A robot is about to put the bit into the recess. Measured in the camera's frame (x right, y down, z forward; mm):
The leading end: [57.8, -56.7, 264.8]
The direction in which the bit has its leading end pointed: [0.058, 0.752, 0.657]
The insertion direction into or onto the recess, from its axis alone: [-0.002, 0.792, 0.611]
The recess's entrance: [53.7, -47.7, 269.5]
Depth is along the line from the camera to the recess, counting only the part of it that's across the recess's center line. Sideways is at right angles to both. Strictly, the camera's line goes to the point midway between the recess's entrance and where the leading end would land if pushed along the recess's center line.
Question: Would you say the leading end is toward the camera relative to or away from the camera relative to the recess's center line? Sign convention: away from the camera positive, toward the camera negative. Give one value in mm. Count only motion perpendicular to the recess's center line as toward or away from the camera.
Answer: +2.7

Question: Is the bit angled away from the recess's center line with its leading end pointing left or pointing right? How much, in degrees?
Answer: 3° right

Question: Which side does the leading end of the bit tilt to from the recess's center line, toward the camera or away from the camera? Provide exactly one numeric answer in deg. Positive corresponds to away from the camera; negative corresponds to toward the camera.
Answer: +4

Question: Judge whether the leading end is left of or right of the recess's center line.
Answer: Right
